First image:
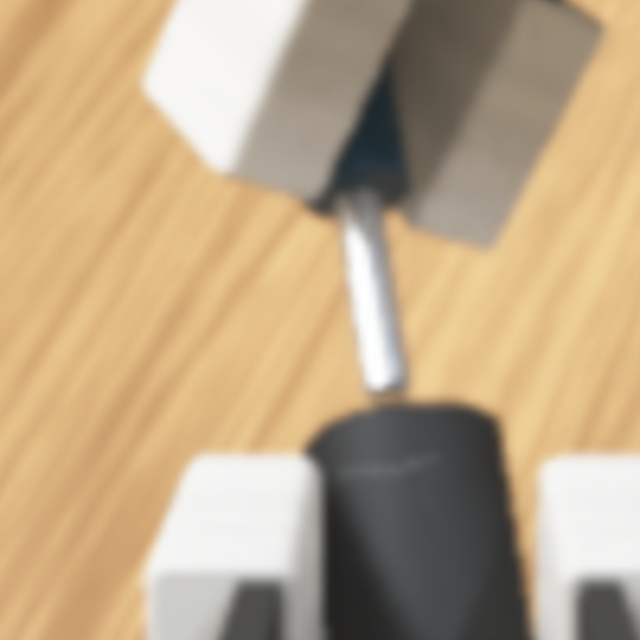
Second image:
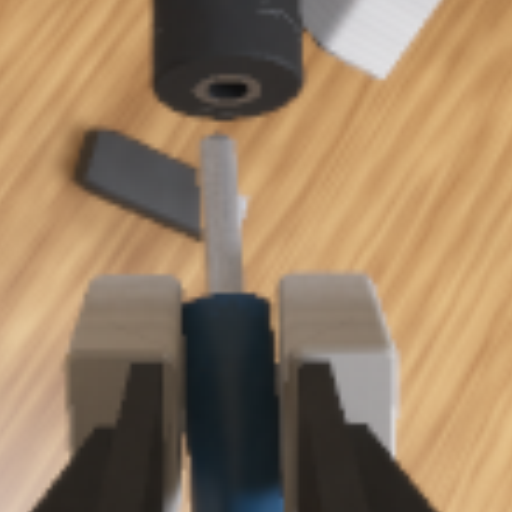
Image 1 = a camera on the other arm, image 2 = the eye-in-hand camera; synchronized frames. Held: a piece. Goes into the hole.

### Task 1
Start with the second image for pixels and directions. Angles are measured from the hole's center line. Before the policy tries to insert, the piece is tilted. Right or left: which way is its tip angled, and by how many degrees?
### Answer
Left, 2 degrees

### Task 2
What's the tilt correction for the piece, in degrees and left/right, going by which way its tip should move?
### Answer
2° right

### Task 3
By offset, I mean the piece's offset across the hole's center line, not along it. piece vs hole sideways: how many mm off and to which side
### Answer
1.4 mm, left

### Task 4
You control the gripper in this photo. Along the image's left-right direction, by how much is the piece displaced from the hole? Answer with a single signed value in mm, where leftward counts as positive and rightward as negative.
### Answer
+1.4 mm

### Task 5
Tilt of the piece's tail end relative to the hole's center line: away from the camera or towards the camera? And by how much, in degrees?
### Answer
0°
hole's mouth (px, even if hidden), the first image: (401, 437)
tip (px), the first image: (389, 398)
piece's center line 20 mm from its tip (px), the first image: (353, 173)
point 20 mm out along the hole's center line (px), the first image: (370, 206)
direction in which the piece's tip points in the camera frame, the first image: [0.16, 0.94, -0.29]
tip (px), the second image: (215, 139)
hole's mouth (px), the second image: (227, 89)
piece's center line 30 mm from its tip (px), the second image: (232, 425)
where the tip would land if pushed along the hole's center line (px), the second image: (214, 100)
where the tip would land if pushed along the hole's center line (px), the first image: (397, 450)
